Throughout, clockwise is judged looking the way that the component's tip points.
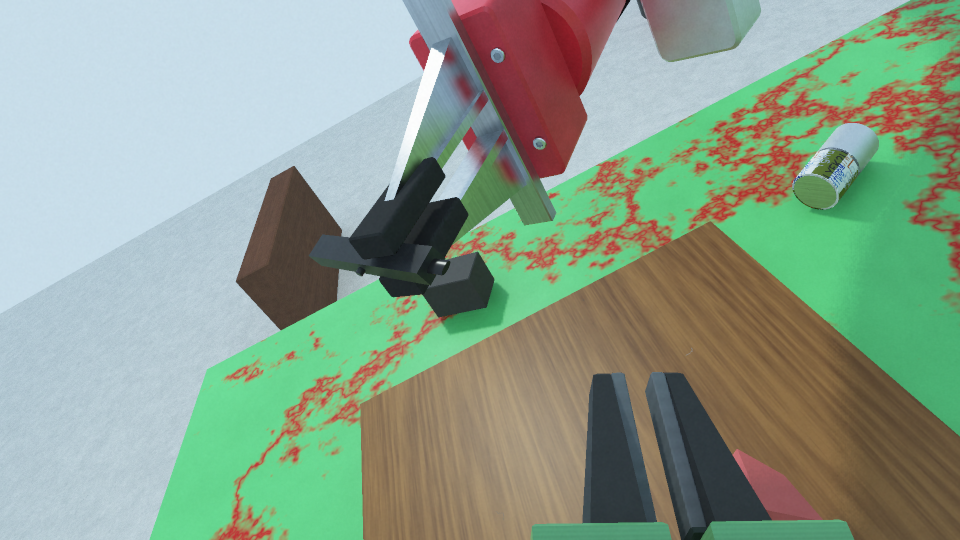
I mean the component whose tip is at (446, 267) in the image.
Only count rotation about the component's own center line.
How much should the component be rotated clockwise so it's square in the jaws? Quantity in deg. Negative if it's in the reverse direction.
-13
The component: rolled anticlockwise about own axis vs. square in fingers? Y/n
no
